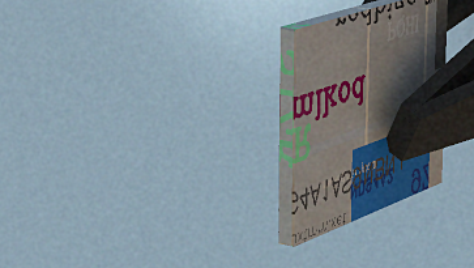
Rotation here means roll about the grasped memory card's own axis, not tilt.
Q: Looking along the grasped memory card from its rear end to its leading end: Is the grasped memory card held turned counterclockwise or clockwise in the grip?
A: clockwise
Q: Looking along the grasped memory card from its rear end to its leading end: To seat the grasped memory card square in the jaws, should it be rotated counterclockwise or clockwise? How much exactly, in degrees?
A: counterclockwise, 31°
